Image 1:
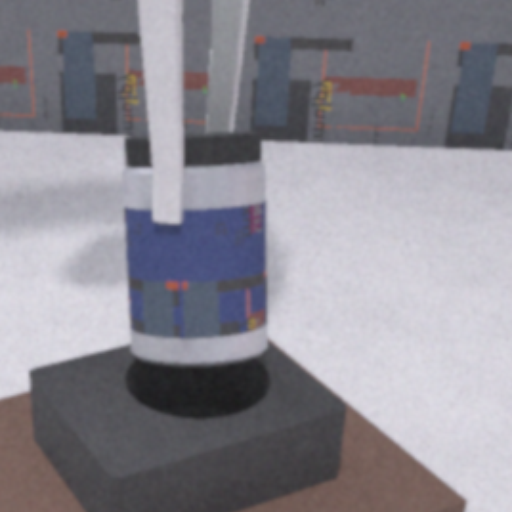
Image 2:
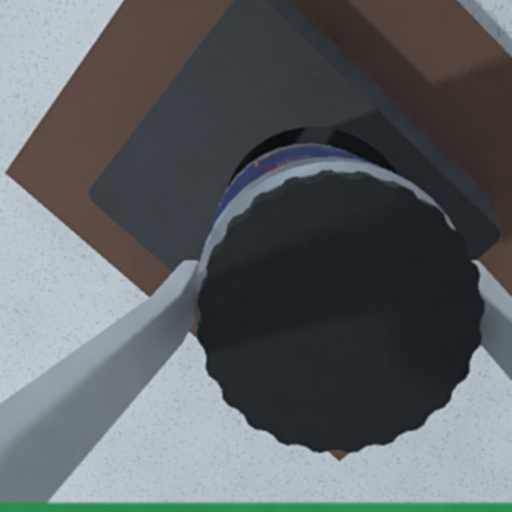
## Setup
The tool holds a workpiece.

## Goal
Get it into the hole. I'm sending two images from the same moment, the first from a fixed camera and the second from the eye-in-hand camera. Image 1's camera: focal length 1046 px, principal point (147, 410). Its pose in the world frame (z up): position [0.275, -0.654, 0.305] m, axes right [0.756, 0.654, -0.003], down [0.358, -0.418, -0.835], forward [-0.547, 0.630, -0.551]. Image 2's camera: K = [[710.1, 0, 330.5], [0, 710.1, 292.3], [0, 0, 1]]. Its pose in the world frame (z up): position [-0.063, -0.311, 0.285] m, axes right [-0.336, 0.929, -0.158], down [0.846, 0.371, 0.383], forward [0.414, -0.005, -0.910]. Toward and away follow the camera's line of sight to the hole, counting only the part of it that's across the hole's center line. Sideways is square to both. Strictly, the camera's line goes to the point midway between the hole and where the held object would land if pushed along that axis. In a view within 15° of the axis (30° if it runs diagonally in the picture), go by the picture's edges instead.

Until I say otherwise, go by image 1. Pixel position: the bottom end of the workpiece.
(199, 350)
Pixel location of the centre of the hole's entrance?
(197, 378)
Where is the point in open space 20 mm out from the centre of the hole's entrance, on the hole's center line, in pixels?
(198, 340)
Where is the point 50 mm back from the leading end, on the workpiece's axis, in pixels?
(195, 240)
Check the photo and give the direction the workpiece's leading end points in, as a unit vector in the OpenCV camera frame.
[0.04, 0.96, 0.28]
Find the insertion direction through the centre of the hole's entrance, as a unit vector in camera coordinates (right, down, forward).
[0.00, 0.83, 0.55]
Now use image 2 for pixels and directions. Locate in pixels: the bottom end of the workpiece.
(308, 238)
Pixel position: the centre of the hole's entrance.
(316, 224)
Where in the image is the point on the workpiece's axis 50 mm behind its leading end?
(322, 272)
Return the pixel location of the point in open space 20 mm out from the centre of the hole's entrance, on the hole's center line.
(305, 242)
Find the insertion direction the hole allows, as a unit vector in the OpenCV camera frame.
[0.16, -0.38, 0.91]
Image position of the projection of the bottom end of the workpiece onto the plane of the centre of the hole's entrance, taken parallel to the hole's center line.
(316, 225)
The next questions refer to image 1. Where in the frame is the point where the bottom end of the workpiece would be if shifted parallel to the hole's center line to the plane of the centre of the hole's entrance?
(198, 378)
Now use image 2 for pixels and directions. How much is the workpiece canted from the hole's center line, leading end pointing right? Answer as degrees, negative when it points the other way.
-9
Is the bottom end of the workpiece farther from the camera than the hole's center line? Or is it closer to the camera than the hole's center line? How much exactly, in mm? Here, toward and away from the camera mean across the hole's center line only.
0 mm
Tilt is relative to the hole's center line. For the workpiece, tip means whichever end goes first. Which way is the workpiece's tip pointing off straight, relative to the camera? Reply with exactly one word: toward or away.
away
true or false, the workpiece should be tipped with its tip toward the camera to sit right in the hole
true
